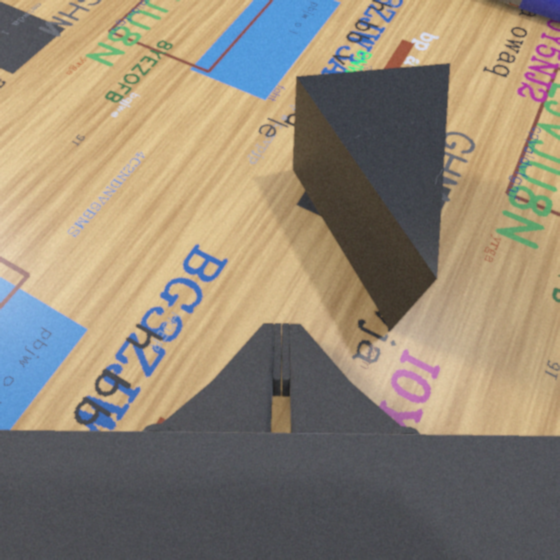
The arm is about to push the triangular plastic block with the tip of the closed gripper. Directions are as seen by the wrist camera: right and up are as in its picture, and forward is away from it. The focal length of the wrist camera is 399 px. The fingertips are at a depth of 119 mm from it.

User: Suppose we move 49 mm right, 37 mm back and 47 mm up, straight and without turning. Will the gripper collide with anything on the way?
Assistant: Yes

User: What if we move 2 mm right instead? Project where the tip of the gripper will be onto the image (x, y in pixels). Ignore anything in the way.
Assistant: [287, 330]

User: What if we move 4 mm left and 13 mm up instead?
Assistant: [268, 288]

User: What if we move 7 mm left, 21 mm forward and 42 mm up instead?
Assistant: [261, 203]

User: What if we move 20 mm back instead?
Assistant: [282, 341]
